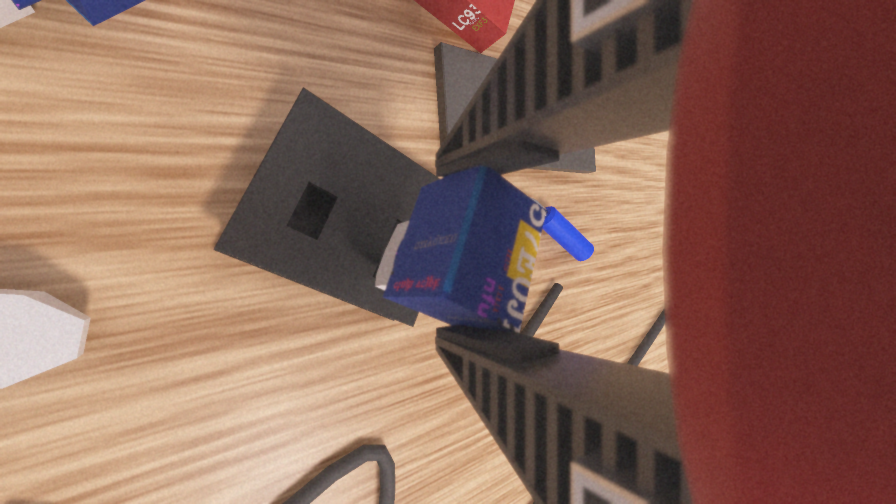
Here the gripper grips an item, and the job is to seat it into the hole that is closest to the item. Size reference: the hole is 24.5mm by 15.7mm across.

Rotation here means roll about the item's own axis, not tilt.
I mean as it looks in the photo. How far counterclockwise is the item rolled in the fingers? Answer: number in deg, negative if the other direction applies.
-25
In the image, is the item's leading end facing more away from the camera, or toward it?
away
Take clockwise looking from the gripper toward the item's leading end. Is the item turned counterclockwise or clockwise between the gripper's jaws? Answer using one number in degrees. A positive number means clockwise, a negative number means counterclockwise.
25
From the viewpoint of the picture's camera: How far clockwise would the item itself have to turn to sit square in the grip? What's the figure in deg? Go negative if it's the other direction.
-25
